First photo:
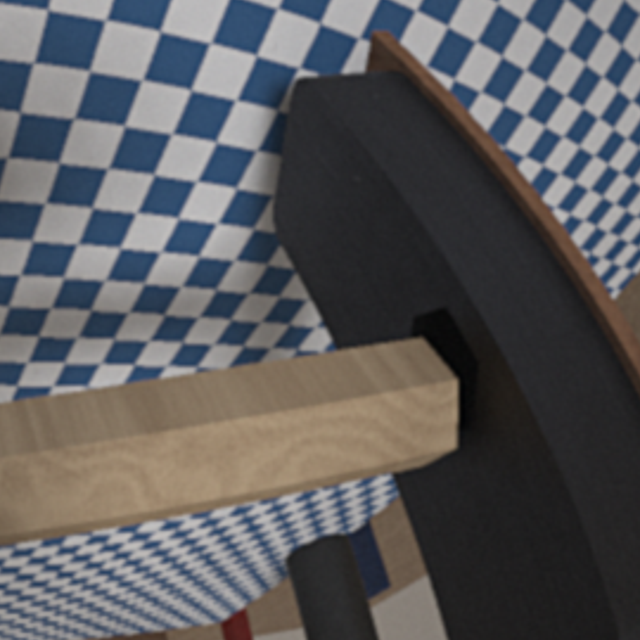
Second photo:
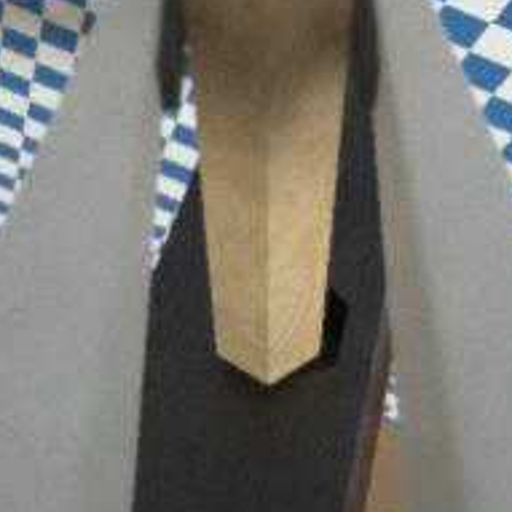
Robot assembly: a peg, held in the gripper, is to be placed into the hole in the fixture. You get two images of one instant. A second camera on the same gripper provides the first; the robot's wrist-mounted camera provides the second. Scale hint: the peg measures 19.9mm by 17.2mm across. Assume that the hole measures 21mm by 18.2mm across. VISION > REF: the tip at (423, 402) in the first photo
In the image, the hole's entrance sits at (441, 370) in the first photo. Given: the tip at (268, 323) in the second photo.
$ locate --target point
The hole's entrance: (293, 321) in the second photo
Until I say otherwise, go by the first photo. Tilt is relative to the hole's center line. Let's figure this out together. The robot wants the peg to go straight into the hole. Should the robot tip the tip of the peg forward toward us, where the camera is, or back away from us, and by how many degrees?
Forward toward us, 4 degrees.
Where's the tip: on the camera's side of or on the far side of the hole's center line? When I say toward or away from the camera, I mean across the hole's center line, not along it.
Far side
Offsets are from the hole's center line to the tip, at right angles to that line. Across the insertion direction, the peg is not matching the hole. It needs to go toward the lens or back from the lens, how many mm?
Toward the lens, 2 mm.
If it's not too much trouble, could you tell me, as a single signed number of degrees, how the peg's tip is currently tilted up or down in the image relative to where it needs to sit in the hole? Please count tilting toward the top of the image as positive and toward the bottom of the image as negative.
-2°
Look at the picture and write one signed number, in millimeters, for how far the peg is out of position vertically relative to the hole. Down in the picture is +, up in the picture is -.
+4 mm
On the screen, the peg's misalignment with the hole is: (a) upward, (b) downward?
(b) downward
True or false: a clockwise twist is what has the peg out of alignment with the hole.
False
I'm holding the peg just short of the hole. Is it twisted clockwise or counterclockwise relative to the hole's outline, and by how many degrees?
Counterclockwise, 16 degrees.
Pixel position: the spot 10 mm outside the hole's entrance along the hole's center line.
(391, 382)
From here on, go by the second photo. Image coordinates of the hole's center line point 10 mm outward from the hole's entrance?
(289, 295)
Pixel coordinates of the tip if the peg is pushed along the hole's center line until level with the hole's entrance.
(269, 332)
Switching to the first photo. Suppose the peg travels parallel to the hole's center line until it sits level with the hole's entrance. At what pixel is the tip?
(440, 398)
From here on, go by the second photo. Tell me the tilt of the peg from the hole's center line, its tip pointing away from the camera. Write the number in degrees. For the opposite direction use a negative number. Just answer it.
2
